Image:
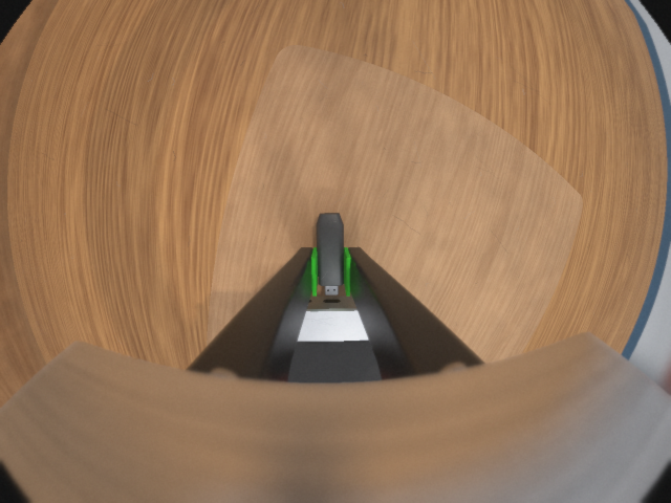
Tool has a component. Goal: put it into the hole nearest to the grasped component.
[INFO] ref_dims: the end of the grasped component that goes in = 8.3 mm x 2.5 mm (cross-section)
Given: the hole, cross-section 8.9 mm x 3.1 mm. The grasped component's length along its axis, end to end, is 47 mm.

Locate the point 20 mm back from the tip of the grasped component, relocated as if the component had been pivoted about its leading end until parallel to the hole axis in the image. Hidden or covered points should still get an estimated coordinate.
(331, 261)
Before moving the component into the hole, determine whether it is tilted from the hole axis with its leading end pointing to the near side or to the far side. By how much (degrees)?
3° to the far side
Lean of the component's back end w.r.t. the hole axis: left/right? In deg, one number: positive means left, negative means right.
1
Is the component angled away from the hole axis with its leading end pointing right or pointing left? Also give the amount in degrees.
1° right
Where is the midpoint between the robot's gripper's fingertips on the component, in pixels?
(330, 264)
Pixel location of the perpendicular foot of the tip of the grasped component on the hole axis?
(331, 294)
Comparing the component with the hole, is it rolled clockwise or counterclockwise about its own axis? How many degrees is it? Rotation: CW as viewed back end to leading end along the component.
Unclear from this view: probably between 21° clockwise and 14° counterclockwise. I'd look again from closer, or from another side.
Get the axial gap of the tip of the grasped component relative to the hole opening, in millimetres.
4
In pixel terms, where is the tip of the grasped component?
(331, 294)
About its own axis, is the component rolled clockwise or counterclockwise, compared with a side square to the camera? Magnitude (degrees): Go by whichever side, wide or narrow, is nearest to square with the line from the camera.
Can't tell exactly from this view: probably between 17° clockwise and 19° counterclockwise. A closer look or another angle would help.
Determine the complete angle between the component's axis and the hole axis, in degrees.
3
